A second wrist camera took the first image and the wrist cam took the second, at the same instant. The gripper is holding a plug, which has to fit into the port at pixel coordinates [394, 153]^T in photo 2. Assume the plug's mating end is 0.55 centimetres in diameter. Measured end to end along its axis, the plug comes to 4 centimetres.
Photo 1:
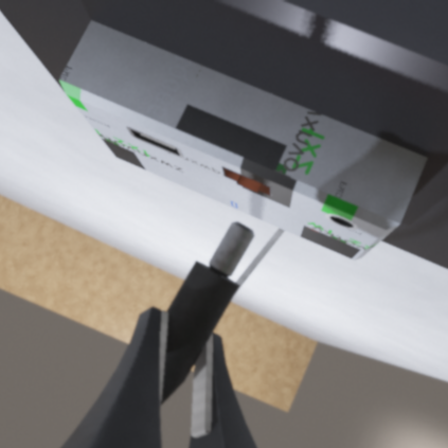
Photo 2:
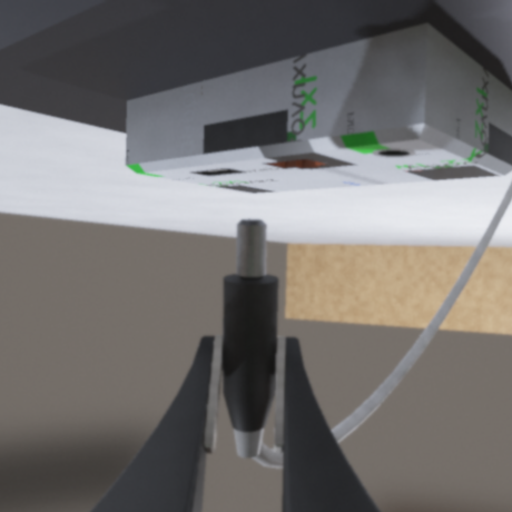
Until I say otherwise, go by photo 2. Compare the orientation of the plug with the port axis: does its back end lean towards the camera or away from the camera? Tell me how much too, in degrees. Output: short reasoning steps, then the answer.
If it were straight, the plug would be seen about 86° from end-on
It's seen about 96° from end-on
Its back end leans 96 - 86 = 10° away from the camera, so its tip points towards the camera
Final answer: 10° away
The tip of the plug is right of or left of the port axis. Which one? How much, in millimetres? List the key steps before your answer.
Tip at [251, 219], port at [394, 153]
Gap along the axis ≈ 13.9 mm
Pushed straight in, it lands at [254, 143]
Its miss has a component of 139.9 px left
Scale that way ≈ 5.34 px/mm
Offset = 139.9 / 5.34 = 26.2 mm
Final answer: 26.2 mm left
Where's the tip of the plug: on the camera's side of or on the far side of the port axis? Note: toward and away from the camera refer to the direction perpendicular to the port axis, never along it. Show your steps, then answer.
Photo 2: tip at [251, 219], port at [394, 153]
Photo 1: tip at [245, 225], port at [341, 221]
Let g be the gap along the axis, d the offset away from photo 2's camera, and s the offset to the right in photo 2
s ≈ -26.2 mm
In photo 2 it looks 12.1 mm out along the axis: 0.98 g + 0.2 d + 0.02 s = 12.1
In photo 1 it looks -17.4 mm across the axis (right is positive): -0.64 d + 0.77 s = -17.4
Solving: g = 13.8 mm, d = -4.3 mm
Final answer: Camera's side
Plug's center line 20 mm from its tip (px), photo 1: [195, 311]
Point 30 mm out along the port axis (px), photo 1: [291, 338]
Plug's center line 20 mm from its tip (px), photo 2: [250, 324]
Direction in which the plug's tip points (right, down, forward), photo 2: [0.04, -0.98, -0.18]
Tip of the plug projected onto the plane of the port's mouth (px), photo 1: [273, 165]
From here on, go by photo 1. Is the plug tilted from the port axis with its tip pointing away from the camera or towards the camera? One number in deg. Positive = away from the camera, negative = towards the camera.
-8
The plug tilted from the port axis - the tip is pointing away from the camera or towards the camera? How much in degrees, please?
8° towards
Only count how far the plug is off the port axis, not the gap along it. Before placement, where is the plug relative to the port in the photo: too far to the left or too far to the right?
It's too far to the left.
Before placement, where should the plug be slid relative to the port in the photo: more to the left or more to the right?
It should be slid more to the right.
